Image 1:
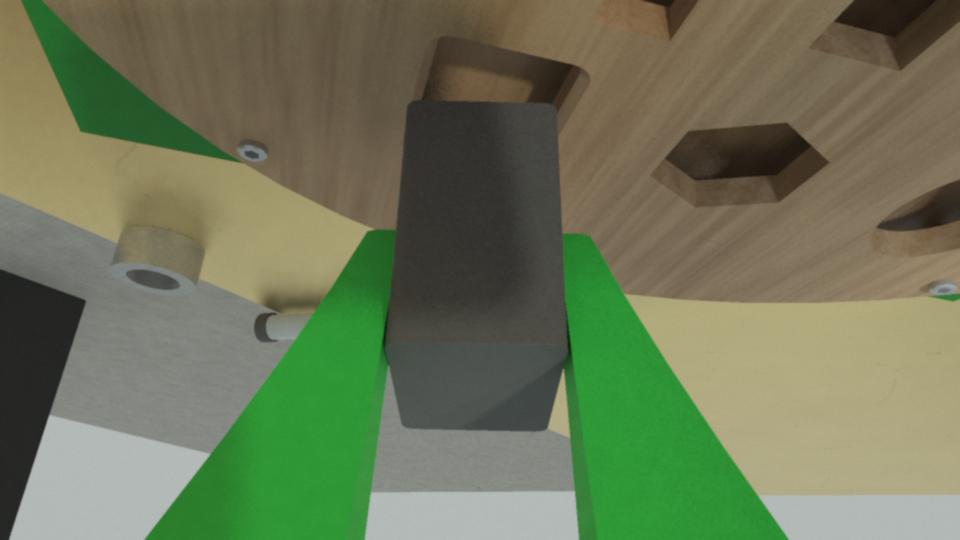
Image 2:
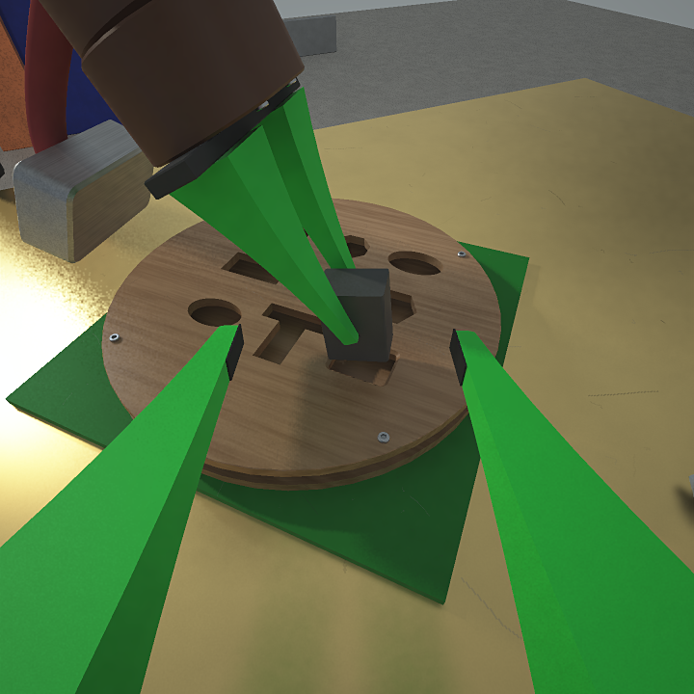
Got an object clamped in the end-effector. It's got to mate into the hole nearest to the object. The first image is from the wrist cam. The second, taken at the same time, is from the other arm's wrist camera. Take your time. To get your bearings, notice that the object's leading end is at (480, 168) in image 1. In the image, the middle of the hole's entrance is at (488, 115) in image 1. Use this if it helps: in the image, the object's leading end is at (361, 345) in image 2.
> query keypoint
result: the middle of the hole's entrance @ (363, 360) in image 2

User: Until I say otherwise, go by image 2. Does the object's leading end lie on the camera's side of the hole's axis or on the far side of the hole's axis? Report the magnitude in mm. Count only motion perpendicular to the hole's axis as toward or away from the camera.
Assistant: camera's side, 0.1 mm
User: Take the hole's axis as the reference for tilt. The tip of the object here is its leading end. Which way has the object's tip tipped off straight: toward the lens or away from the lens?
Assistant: Toward the lens, by 5°.
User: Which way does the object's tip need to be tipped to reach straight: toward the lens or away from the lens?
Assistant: Away from the lens, by 5°.
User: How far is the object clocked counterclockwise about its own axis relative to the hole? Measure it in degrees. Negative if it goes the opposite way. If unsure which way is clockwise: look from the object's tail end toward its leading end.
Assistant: 13
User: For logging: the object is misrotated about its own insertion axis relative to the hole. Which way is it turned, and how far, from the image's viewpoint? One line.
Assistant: counterclockwise 13 degrees
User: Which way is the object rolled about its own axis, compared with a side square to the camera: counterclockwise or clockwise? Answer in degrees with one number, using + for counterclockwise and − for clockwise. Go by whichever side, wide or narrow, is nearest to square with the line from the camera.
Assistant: -15
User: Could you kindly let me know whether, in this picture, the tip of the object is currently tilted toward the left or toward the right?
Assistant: The tip is tilted toward the right.
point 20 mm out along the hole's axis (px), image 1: (477, 212)
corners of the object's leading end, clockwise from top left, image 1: (405, 99), (558, 103), (540, 223), (417, 220)
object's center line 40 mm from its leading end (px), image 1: (475, 381)
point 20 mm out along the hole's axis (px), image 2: (363, 335)
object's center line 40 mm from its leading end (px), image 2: (353, 284)
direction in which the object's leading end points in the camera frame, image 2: [0.12, 0.73, 0.67]
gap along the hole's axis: 12.1 mm
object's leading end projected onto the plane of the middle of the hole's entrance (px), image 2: (360, 360)
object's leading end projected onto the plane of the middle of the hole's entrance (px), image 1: (486, 110)
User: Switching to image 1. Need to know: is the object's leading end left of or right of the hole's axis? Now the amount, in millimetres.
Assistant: left, 0.3 mm
